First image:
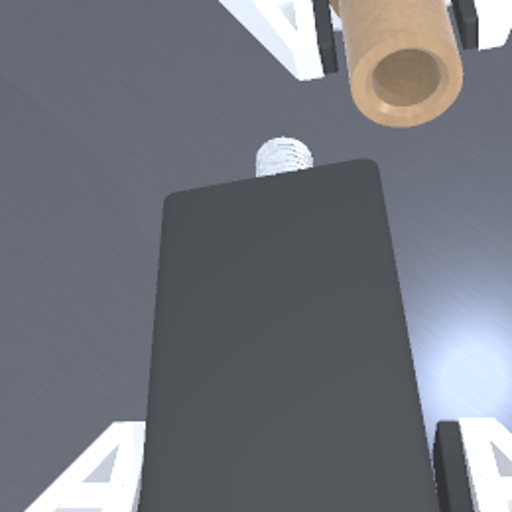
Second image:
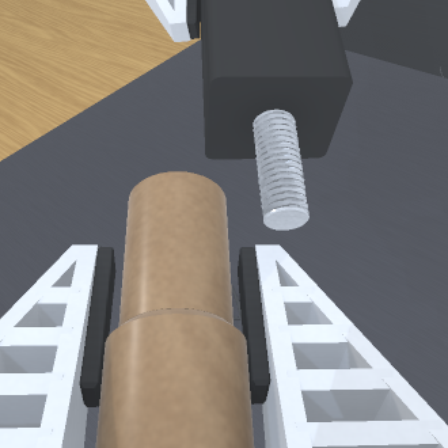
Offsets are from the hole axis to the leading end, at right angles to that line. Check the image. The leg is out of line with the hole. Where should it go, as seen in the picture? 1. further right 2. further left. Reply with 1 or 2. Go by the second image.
2
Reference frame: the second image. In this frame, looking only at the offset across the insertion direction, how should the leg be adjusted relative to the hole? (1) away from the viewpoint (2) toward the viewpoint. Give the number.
2
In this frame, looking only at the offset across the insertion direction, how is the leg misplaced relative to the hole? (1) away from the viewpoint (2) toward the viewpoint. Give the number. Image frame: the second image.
1
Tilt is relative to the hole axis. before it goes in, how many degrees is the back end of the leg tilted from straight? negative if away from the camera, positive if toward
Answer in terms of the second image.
+9°
